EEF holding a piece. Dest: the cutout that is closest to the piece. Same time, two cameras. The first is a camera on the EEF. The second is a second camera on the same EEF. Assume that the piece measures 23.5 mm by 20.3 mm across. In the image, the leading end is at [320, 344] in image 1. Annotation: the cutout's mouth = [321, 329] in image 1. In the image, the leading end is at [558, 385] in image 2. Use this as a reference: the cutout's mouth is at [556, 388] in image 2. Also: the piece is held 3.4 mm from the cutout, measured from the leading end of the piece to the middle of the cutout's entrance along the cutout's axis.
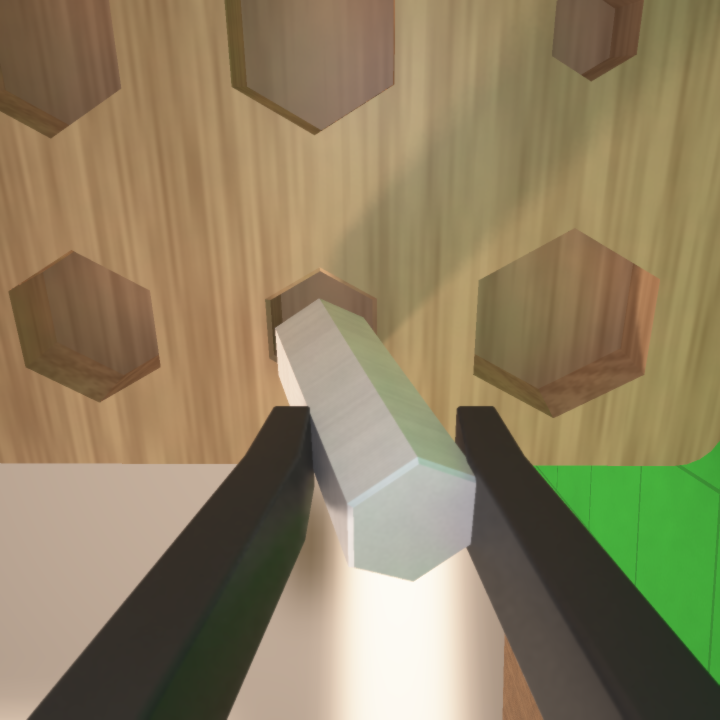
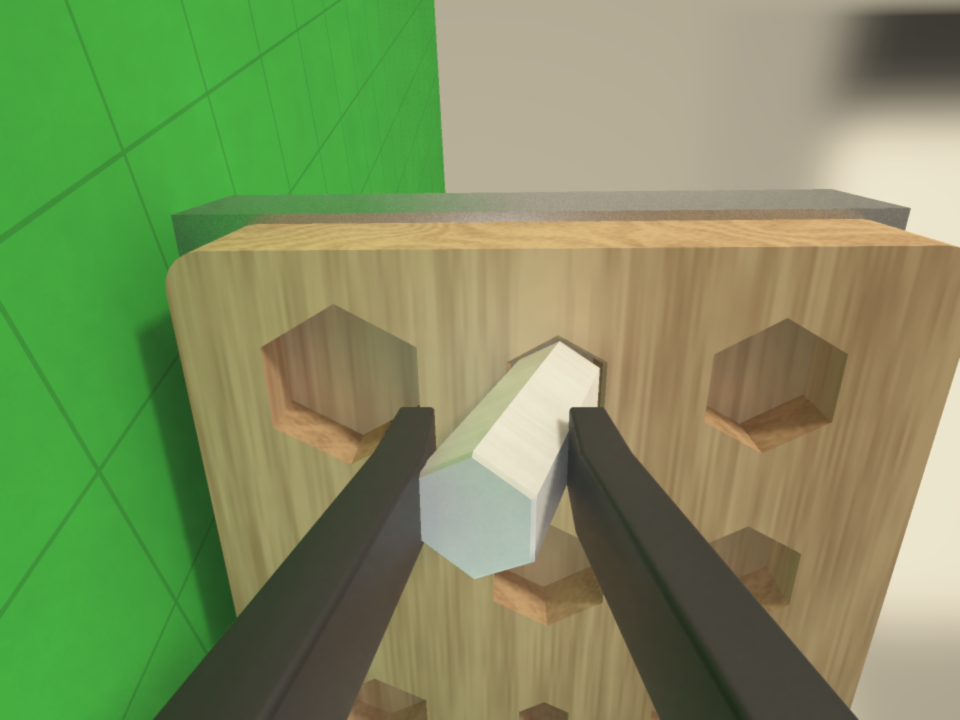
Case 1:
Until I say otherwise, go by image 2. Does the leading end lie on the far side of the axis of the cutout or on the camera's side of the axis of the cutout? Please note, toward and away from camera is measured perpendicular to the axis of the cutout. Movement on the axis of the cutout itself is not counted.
camera's side
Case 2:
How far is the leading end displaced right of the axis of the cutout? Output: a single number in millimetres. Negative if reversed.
1
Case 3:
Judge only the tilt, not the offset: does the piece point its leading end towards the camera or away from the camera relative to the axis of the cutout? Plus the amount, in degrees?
8.0 deg away
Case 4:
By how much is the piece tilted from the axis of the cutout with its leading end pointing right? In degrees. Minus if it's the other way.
16.0
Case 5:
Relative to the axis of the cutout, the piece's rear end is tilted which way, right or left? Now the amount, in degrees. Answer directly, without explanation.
16.0 deg left
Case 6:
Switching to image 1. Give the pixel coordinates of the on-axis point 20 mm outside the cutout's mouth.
[313, 362]
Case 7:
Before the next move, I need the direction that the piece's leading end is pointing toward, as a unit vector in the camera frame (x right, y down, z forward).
[-0.27, -0.43, 0.86]
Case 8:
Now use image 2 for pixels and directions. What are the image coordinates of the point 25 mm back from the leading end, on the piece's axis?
[533, 423]
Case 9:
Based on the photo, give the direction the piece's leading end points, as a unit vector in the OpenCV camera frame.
[0.33, -0.30, 0.90]
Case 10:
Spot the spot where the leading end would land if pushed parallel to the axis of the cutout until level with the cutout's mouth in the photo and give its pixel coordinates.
[557, 379]
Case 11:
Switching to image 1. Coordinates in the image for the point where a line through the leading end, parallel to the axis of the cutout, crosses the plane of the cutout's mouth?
[321, 339]
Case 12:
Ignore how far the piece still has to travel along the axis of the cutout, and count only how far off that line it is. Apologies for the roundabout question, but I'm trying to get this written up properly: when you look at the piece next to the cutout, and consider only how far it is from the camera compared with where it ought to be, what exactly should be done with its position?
Move it closer to the camera
